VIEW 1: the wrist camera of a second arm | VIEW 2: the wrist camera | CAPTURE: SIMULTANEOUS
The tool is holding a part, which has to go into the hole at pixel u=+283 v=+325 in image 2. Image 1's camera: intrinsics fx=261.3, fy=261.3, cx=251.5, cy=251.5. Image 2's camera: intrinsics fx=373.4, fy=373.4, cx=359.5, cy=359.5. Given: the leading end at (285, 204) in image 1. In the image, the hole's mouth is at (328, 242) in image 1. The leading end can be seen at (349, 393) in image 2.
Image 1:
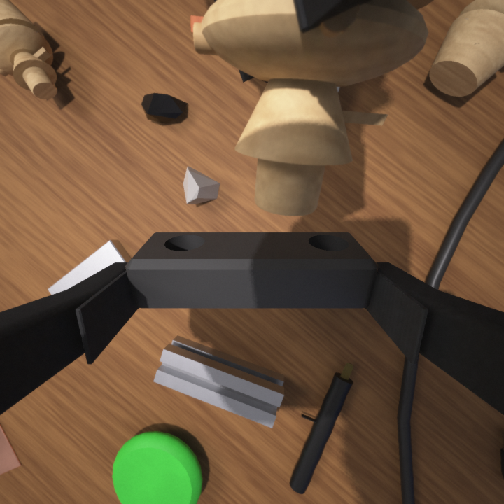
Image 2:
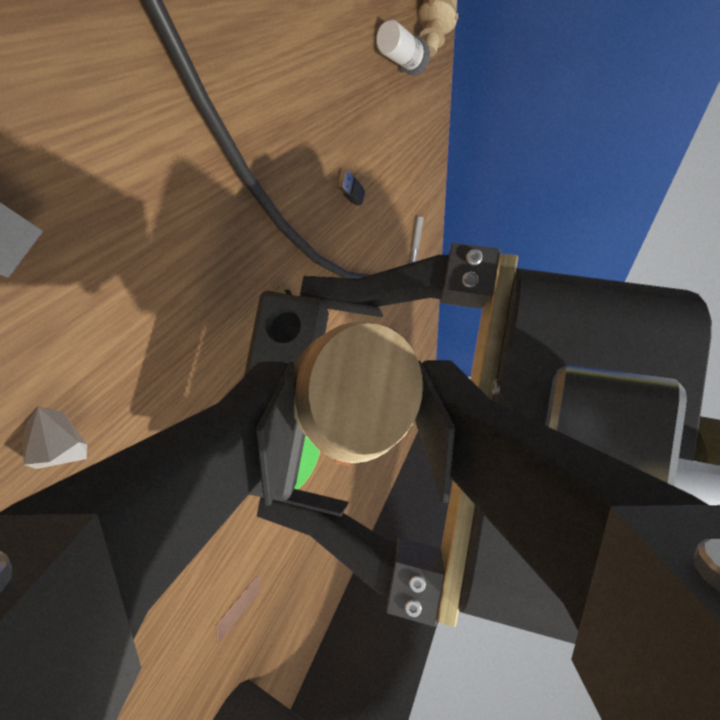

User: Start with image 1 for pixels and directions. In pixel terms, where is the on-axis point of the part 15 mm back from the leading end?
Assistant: (297, 119)

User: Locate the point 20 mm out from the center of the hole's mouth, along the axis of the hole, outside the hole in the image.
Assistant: (337, 180)

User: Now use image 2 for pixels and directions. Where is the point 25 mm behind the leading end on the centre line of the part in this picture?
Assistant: (355, 391)

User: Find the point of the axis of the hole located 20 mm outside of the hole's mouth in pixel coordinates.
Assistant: (270, 316)

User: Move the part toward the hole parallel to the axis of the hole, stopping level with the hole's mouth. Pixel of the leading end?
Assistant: (350, 390)

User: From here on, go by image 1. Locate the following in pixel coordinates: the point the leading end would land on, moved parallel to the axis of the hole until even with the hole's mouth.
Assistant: (280, 292)

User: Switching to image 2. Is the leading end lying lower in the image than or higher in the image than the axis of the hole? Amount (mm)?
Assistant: 24 mm lower

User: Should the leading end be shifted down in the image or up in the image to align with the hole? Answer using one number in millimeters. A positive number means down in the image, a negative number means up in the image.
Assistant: -24

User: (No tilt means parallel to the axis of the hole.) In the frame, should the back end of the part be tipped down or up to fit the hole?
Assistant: down

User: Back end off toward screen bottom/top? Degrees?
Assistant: Toward screen top, 3°

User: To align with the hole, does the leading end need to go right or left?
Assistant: left

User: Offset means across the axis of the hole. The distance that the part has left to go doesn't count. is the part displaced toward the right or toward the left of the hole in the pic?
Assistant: toward the right

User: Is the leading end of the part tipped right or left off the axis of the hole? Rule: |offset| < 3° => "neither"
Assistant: left
